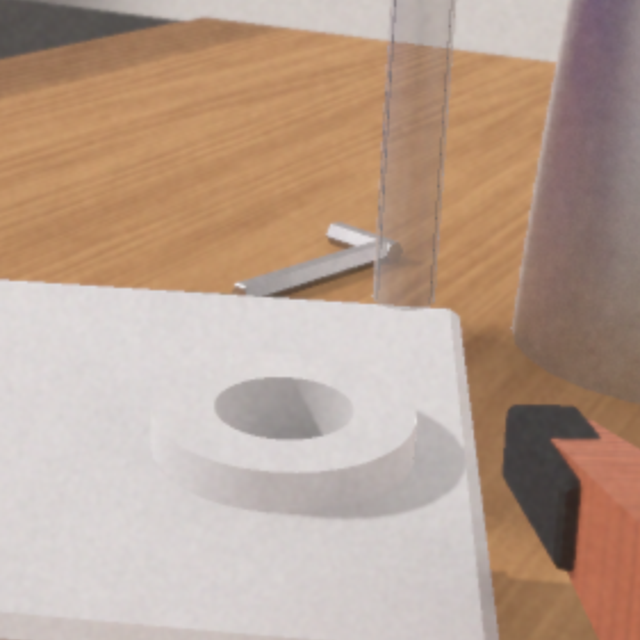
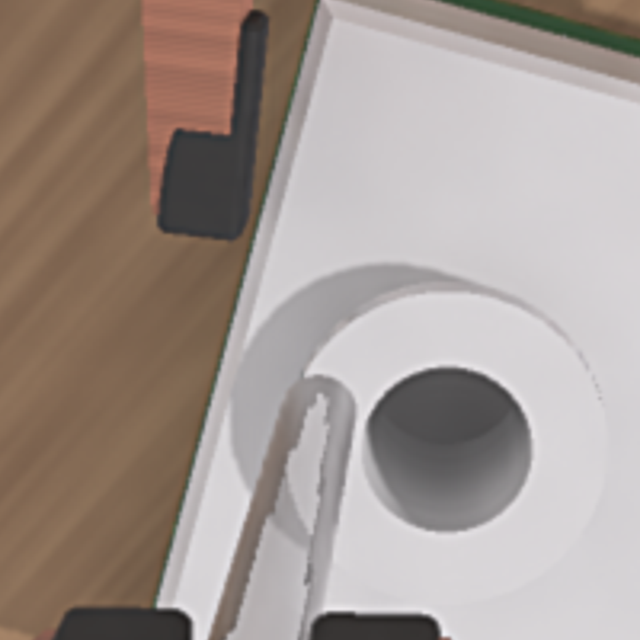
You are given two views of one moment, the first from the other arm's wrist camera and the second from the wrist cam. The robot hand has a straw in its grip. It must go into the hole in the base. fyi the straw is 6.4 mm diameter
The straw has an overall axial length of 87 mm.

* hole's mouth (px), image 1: (284,406)
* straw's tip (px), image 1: (403,299)
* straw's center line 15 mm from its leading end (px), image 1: (412,158)
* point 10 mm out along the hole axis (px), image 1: (287,322)
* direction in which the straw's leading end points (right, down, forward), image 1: [-0.03, 0.97, 0.25]
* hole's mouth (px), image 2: (447,450)
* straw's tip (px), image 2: (318,412)
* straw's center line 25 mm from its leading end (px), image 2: (297,500)
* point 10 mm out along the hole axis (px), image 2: (447,481)
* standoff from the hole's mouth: 0.0152 m
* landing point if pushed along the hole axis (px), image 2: (328,369)
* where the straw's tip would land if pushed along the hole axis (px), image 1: (395,433)
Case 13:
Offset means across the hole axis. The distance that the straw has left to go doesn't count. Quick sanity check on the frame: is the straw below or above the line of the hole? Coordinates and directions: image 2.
Above
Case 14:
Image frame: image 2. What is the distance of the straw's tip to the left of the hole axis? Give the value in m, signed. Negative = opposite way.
0.0106
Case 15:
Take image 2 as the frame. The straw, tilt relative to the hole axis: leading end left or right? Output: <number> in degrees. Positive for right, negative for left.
0.3
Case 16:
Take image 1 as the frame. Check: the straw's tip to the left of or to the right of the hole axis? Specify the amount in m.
0.0122 m right
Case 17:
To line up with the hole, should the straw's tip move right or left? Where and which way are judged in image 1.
left
